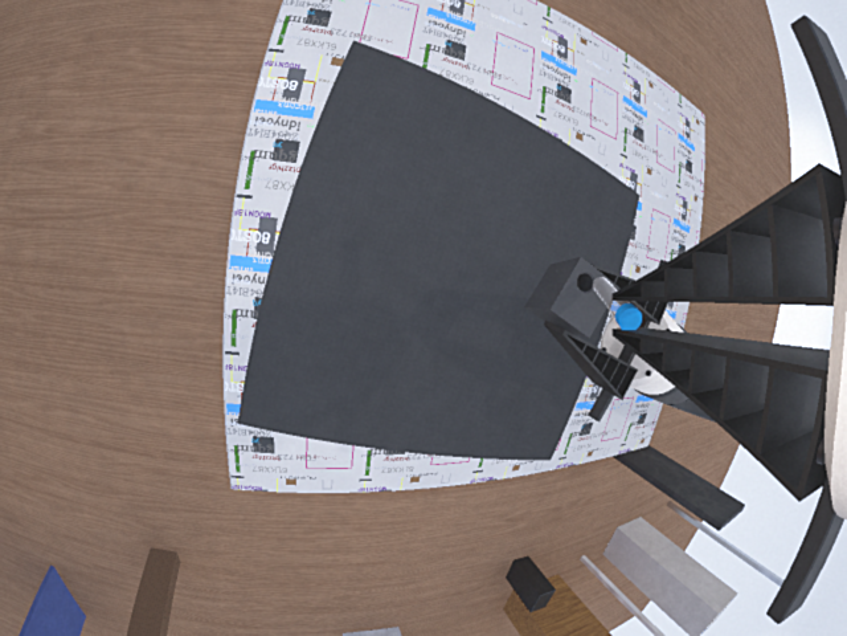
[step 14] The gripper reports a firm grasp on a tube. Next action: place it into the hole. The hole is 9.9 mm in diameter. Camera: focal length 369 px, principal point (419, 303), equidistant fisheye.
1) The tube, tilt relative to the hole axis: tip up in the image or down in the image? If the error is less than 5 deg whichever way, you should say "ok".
up
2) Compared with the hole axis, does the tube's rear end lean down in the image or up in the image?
down
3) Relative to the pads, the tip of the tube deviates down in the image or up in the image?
up
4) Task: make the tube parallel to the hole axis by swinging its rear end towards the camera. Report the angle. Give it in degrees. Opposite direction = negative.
-12
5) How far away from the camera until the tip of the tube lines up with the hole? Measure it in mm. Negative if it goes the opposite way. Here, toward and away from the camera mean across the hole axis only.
0
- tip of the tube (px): (600, 284)
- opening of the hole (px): (585, 282)
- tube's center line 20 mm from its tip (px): (612, 299)
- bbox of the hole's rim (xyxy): [577, 273, 593, 291]
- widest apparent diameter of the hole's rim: 19 px
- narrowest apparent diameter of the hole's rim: 16 px
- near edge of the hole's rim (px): (577, 283)
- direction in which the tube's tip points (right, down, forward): [0.16, -0.37, 0.92]
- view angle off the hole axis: 26 deg
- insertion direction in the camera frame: [-0.01, -0.02, 1.00]
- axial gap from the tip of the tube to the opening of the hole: 16 mm
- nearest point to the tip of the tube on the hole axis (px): (599, 281)
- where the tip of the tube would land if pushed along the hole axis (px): (586, 285)
